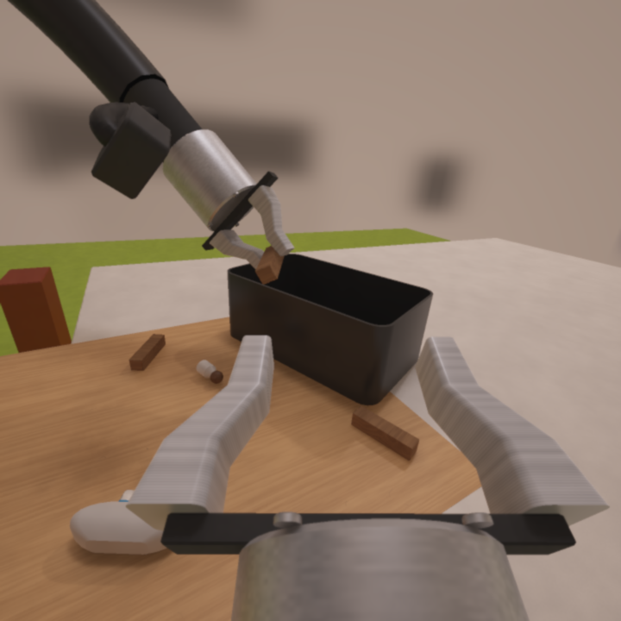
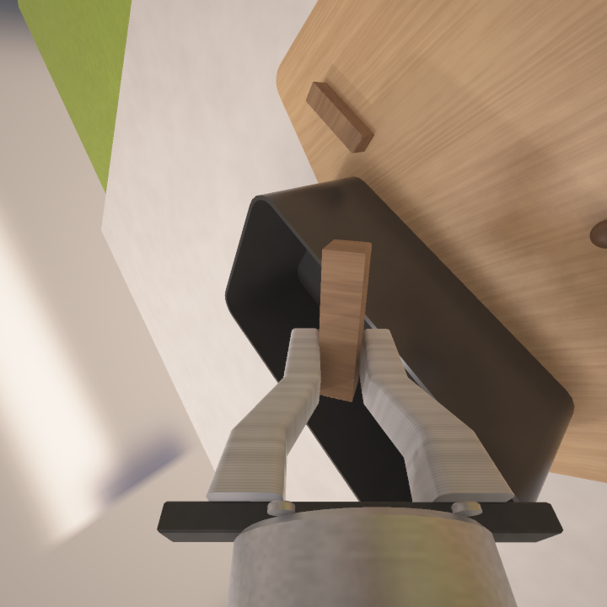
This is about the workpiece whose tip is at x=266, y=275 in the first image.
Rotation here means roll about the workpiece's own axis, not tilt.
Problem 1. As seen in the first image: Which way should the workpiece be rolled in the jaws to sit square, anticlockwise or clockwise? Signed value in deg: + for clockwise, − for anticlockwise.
-19
